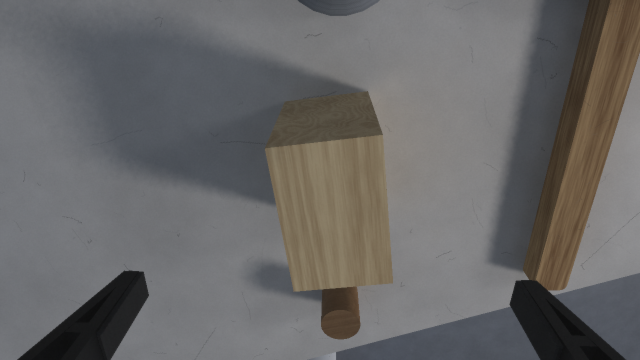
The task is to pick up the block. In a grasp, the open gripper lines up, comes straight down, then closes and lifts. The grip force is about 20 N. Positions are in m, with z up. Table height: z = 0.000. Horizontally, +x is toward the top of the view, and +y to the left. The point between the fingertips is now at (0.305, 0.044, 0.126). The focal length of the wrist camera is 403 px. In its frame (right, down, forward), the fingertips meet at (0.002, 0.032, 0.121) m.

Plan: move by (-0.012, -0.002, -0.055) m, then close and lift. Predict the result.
It's held firmly, and lifts cleanly.

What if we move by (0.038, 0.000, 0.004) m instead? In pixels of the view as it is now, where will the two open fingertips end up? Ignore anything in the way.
(112, 175) and (550, 183)

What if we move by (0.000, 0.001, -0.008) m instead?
(153, 266) and (497, 274)

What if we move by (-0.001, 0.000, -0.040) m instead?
(189, 218) and (470, 223)
